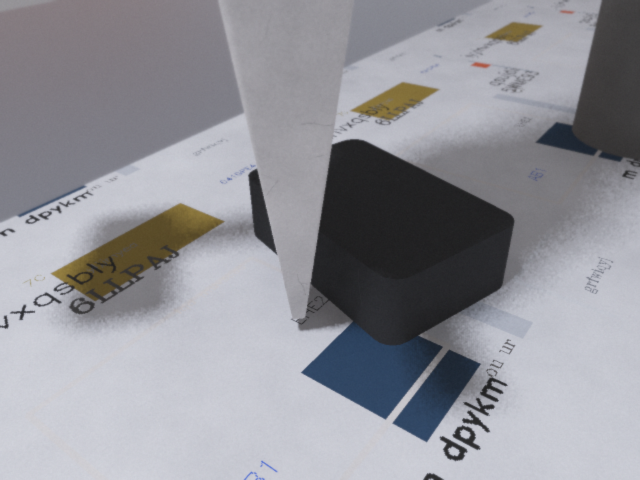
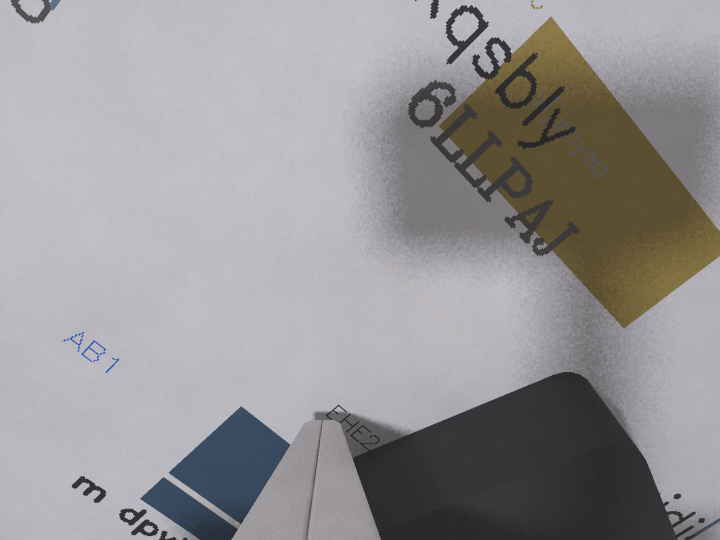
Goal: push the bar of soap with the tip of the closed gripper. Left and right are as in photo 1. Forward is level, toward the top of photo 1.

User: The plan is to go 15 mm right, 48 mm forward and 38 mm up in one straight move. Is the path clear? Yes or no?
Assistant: No
